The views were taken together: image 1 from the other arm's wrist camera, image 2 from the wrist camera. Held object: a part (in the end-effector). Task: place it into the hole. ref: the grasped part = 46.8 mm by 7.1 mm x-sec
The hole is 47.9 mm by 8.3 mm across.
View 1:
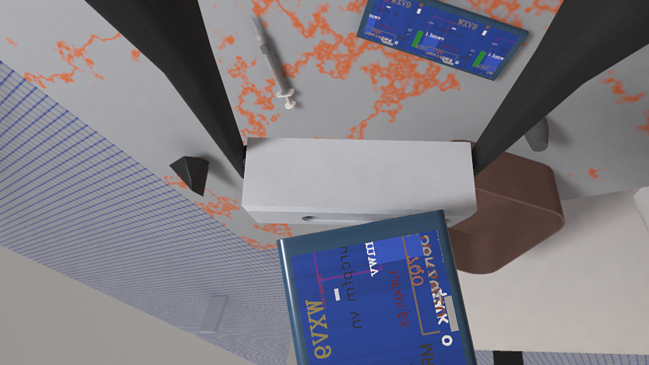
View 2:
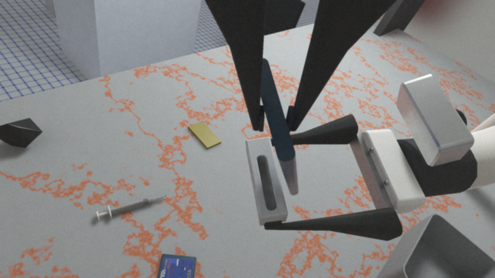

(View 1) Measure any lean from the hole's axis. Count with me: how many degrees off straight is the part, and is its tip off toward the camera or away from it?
12 degrees, toward the camera.
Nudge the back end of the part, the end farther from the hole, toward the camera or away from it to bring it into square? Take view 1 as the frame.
Toward the camera
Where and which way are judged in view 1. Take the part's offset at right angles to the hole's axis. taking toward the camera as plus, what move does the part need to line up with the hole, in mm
-19 mm
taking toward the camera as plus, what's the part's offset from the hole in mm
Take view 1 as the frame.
+19 mm
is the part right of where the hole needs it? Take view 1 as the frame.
no
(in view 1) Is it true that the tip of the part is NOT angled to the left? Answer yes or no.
no
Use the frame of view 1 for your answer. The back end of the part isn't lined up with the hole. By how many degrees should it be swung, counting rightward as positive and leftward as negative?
-10°
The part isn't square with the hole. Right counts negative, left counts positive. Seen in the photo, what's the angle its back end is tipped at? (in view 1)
-10°
